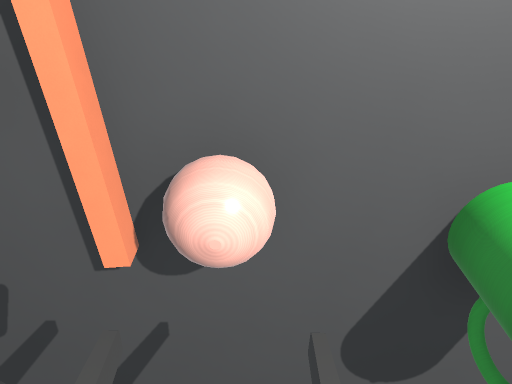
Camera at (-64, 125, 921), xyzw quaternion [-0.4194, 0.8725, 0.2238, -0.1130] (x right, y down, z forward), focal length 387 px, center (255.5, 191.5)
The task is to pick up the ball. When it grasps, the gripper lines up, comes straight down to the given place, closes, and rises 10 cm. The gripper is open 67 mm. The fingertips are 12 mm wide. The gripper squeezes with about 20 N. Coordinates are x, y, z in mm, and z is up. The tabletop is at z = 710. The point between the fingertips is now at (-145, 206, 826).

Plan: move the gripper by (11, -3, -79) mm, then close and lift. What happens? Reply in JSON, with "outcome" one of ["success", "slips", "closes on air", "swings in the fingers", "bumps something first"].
{"outcome": "success"}

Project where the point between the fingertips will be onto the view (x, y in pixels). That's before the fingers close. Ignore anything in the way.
(218, 201)

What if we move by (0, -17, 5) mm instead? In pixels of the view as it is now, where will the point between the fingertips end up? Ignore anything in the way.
(254, 329)

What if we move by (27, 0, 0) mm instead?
(161, 296)
